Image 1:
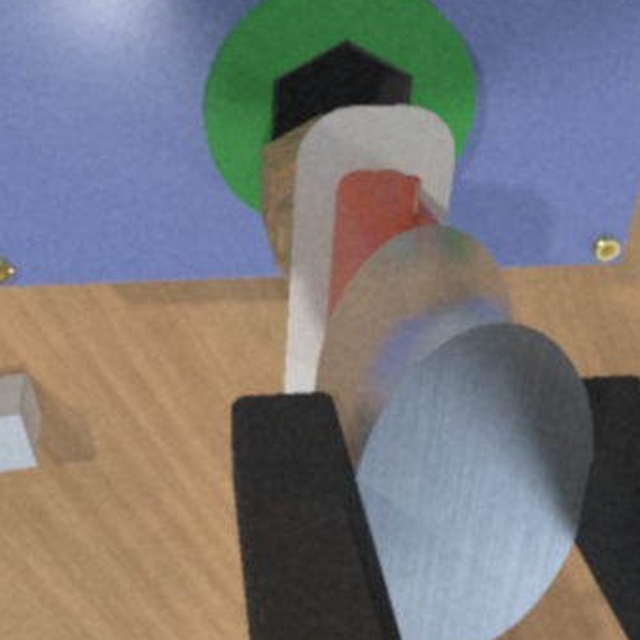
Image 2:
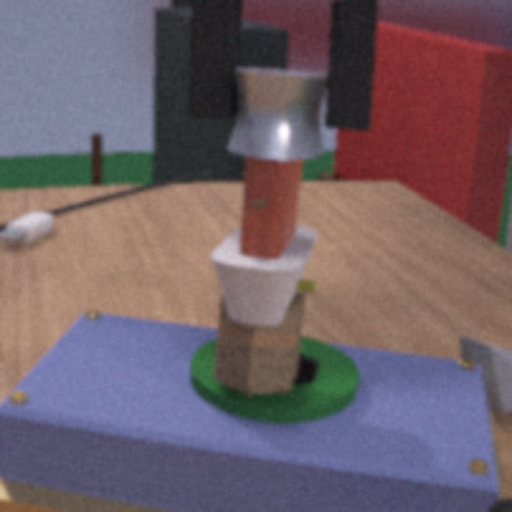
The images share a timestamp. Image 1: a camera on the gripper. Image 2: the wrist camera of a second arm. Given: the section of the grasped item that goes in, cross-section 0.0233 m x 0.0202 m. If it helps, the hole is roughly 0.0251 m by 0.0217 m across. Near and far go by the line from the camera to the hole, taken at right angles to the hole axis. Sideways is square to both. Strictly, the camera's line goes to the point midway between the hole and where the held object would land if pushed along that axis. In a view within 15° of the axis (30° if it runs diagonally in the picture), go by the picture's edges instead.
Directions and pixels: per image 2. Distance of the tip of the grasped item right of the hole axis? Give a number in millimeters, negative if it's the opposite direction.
-5
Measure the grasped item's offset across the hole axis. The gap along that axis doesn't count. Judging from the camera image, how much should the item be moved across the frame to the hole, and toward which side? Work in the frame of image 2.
5 mm toward the right
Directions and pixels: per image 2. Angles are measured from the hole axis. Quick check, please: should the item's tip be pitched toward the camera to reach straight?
No
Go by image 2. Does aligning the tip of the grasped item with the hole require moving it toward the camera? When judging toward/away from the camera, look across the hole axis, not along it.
no
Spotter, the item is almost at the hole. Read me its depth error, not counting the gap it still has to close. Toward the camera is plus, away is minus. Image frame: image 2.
+10 mm
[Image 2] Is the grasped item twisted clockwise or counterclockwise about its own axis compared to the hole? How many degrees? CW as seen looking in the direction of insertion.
clockwise, 1 deg
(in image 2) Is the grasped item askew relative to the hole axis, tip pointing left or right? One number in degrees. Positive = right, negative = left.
-1
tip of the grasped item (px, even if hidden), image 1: [316, 175]
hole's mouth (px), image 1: [340, 115]
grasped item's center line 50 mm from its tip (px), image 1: [390, 333]
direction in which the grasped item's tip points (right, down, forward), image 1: [-0.07, -0.41, 0.91]
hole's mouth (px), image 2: [275, 366]
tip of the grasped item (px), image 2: [255, 378]
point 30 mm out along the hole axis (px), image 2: [283, 263]
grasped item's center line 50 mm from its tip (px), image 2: [273, 190]
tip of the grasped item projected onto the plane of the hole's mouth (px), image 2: [255, 381]
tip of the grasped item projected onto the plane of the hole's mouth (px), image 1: [315, 172]
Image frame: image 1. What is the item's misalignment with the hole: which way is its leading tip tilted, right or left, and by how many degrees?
Left, 3 degrees
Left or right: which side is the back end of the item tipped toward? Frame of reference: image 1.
Right
